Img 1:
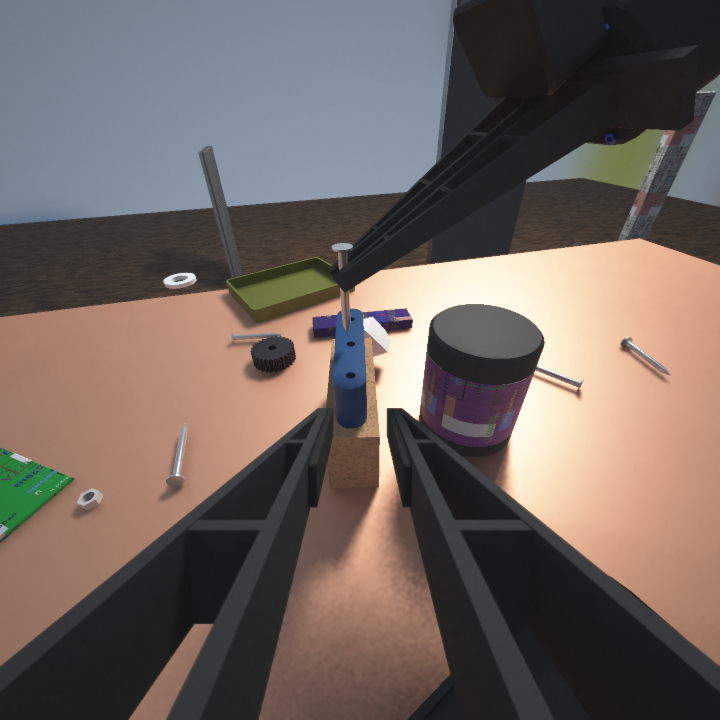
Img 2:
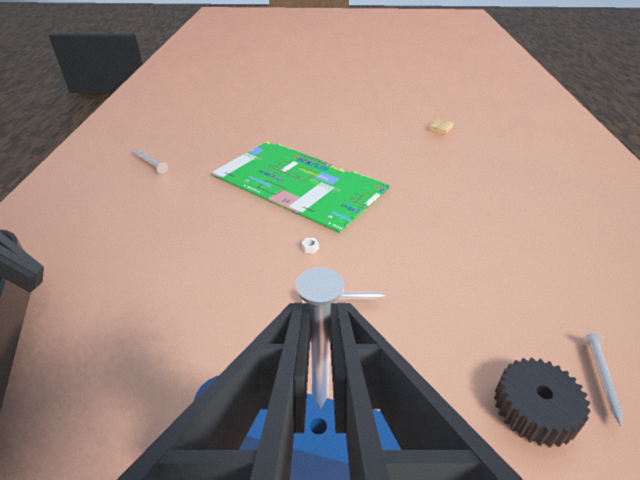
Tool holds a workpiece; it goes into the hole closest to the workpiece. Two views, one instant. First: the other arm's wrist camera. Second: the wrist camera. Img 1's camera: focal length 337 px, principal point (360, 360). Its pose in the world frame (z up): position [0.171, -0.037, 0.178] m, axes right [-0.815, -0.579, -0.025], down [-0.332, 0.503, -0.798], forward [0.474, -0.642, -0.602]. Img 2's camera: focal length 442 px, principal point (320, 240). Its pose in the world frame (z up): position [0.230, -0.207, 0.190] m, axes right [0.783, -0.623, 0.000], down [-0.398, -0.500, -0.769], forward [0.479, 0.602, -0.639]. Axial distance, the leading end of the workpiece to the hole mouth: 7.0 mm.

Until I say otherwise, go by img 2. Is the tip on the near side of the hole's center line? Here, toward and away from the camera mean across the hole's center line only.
No
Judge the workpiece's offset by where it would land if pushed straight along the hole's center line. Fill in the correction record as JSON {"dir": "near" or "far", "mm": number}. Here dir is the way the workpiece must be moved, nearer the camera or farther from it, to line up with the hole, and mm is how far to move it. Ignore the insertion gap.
{"dir": "near", "mm": 1.7}
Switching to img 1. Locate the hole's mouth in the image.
(350, 344)
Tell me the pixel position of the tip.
(347, 333)
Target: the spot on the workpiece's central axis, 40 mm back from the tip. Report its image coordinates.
(343, 262)
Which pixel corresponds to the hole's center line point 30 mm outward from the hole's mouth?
(348, 294)
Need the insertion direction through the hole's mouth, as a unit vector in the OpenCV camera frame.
[0.03, 0.80, 0.60]
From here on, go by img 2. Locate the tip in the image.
(319, 407)
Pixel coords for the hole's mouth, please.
(318, 426)
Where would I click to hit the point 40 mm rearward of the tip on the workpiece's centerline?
(319, 308)
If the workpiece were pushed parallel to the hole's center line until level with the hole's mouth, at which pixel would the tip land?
(319, 420)
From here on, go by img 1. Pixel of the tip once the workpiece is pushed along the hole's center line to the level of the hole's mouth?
(347, 344)
